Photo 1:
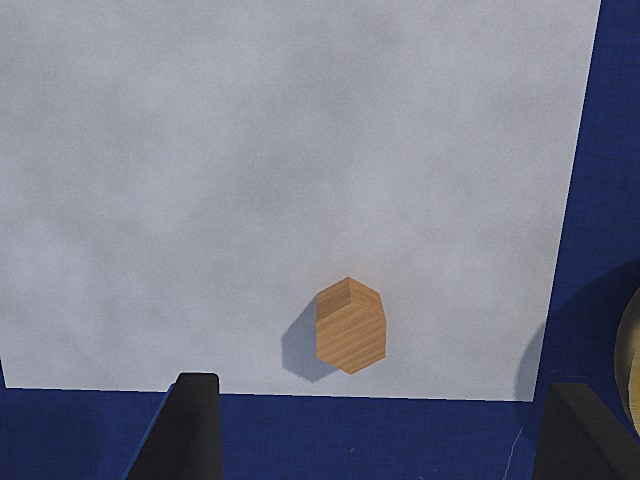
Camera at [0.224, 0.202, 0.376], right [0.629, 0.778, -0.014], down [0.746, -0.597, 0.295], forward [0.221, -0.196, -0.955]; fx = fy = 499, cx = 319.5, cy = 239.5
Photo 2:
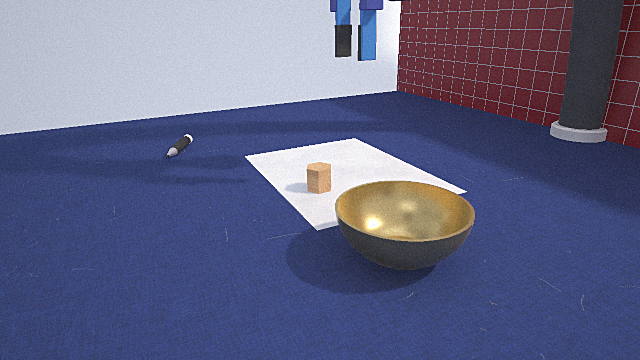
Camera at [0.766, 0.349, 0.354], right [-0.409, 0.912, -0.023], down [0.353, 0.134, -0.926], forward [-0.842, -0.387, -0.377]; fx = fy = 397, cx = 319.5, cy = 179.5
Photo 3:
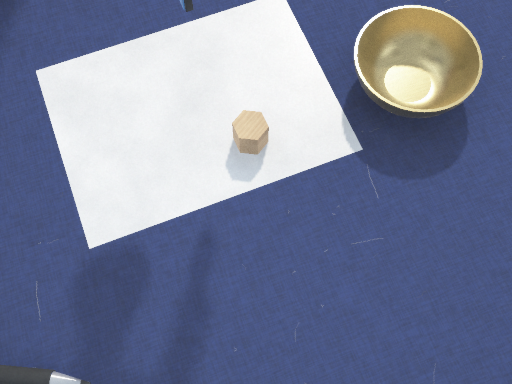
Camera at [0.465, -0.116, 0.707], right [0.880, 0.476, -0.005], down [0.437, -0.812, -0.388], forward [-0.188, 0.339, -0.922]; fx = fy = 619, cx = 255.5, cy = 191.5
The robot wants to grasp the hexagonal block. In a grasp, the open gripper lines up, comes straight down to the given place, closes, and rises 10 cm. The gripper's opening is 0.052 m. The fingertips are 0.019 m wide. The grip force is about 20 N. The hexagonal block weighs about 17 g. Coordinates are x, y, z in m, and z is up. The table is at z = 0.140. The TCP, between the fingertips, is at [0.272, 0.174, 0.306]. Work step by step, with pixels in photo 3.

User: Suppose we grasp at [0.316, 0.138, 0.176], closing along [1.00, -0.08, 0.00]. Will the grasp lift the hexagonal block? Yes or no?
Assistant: Open fingertips: [226, 112] and [270, 138]
Their height above the table: 0.036 m
Way in: clear.
Between the pads: nothing. They close 0.004 m short of it.
Answer: No
